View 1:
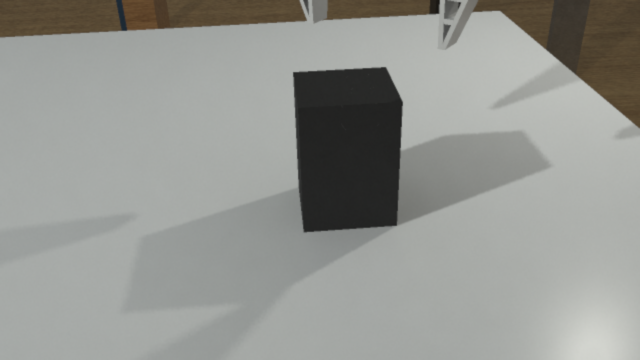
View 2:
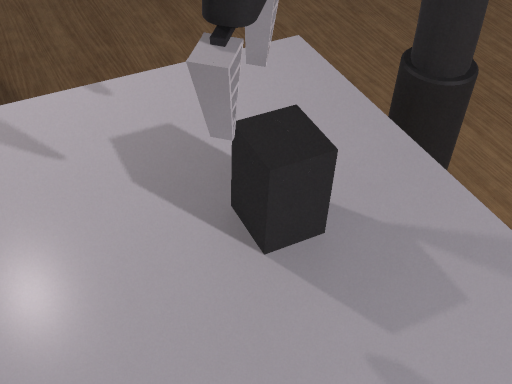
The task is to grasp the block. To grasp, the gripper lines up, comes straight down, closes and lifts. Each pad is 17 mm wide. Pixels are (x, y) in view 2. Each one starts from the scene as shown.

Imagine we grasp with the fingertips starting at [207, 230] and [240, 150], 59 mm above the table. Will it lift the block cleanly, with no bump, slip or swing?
No.

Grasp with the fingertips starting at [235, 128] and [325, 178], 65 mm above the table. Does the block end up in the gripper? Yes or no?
No

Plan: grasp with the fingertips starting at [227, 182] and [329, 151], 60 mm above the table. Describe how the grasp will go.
It's held firmly, and lifts cleanly.

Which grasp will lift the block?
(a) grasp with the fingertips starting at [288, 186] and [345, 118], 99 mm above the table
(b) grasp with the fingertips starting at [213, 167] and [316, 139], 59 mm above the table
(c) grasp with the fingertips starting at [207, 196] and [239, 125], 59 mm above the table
(b)

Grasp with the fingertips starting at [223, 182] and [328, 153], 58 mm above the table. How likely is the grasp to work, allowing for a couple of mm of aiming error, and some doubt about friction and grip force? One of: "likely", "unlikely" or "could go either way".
likely

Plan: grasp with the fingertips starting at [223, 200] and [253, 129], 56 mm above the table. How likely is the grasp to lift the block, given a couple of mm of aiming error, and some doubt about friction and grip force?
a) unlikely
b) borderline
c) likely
a

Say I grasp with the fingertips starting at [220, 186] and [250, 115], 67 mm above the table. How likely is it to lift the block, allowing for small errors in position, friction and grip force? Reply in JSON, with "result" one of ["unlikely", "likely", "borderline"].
{"result": "unlikely"}

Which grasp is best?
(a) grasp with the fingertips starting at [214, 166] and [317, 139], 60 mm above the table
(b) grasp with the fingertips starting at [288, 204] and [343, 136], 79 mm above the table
(a)
